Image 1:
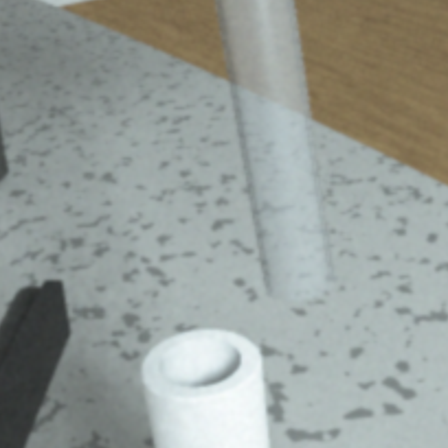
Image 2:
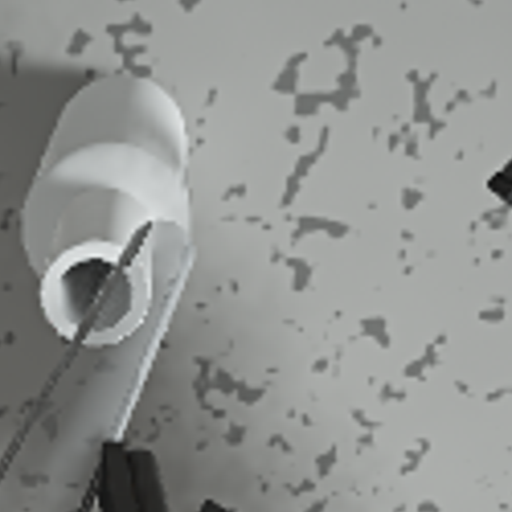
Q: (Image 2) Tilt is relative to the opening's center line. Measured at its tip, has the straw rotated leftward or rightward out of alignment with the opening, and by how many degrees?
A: Rightward, 9.4°
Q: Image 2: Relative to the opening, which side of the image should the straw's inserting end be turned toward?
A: Left
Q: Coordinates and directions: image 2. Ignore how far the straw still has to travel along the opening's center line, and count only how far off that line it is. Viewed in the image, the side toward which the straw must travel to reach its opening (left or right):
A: Left
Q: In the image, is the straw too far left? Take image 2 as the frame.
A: No
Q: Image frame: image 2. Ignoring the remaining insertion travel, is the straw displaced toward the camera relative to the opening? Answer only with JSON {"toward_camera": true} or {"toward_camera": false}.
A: {"toward_camera": true}
